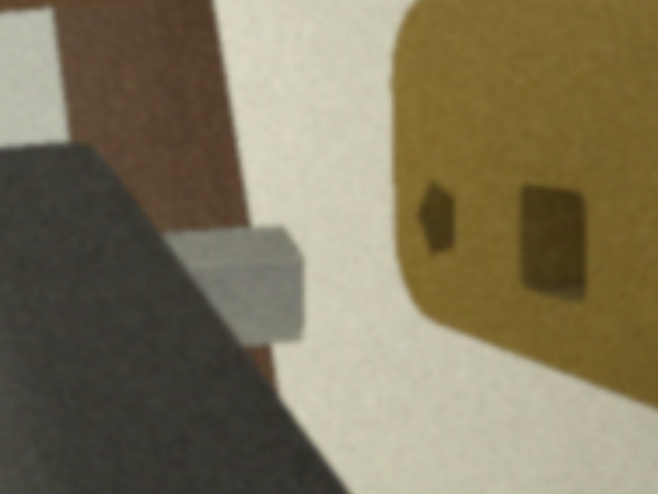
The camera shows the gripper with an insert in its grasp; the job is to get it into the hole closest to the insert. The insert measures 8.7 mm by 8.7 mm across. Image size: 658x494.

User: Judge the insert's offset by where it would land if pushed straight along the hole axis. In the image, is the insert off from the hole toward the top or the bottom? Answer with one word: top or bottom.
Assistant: bottom

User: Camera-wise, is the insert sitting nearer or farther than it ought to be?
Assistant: farther

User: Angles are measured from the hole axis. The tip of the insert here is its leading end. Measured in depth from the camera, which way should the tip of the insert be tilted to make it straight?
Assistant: Away from the camera

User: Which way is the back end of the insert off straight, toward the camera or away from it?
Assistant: Away from the camera, by 8°.

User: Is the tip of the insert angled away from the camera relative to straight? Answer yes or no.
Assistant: no
